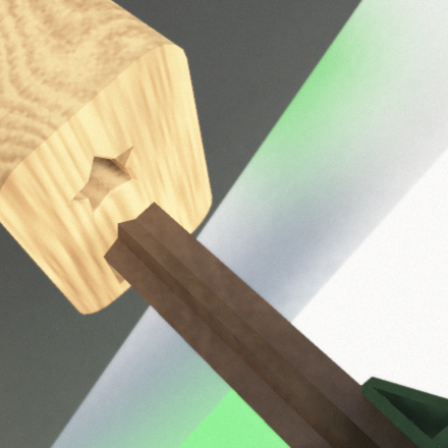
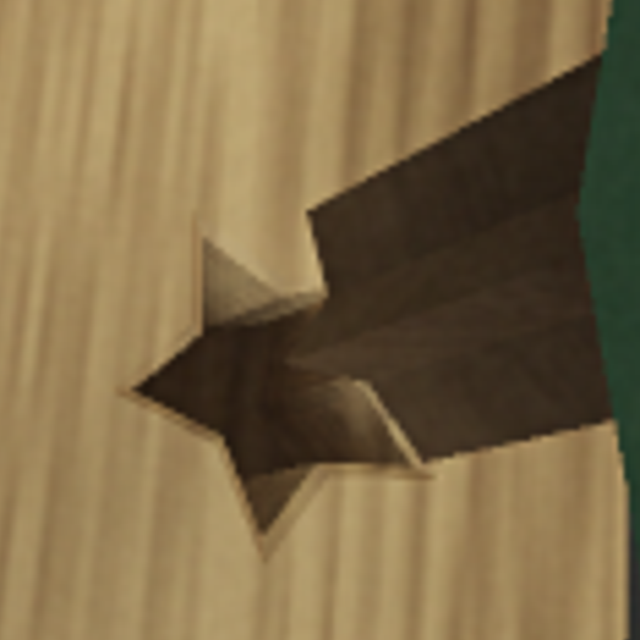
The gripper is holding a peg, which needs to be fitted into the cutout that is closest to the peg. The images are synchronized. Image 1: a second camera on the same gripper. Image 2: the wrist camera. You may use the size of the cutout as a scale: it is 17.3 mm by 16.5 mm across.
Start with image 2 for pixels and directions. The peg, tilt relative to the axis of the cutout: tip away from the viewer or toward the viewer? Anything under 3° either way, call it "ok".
ok

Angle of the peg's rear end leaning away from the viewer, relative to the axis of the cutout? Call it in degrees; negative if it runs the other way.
0

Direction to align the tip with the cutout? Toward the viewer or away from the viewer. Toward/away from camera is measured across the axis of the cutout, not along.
Toward

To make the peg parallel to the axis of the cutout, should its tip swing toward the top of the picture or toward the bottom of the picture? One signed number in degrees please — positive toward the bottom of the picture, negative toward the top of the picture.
0

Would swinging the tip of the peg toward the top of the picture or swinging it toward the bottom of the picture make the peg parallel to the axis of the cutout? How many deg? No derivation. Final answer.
0°

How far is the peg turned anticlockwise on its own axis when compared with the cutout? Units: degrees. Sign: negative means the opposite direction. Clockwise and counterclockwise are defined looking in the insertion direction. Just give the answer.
14

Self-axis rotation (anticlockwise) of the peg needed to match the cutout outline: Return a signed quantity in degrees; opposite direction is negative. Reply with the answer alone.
-14
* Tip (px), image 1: (132, 232)
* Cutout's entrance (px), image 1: (107, 181)
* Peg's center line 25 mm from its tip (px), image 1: (228, 323)
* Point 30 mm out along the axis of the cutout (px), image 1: (217, 283)
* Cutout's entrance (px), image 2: (279, 378)
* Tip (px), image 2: (398, 321)
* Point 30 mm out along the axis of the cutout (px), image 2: (468, 313)
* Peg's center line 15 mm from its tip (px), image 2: (499, 283)
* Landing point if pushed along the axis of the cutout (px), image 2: (336, 343)
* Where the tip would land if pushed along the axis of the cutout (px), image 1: (98, 199)

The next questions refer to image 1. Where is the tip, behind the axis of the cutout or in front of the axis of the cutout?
Behind

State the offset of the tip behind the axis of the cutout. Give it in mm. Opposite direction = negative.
2.3
